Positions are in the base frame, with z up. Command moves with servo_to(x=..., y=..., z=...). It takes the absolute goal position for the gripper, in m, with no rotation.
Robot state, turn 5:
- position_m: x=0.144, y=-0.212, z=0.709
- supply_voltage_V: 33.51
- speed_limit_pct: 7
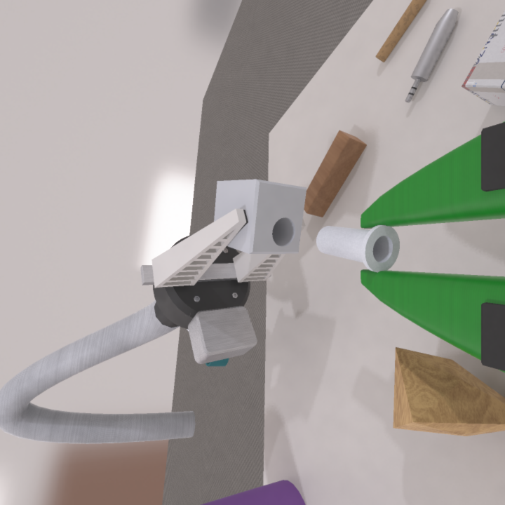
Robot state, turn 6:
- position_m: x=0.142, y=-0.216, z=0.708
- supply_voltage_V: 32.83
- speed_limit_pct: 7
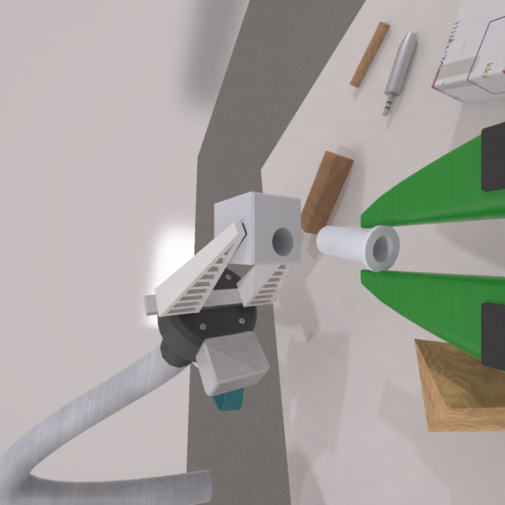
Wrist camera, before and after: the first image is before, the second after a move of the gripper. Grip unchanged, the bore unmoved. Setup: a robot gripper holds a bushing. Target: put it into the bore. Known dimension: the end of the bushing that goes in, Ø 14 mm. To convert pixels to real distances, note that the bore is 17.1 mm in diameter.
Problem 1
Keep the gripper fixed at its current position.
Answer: servo_to(x=0.142, y=-0.216, z=0.708)
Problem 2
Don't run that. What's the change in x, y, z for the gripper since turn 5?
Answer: x=-0.002, y=-0.004, z=-0.001
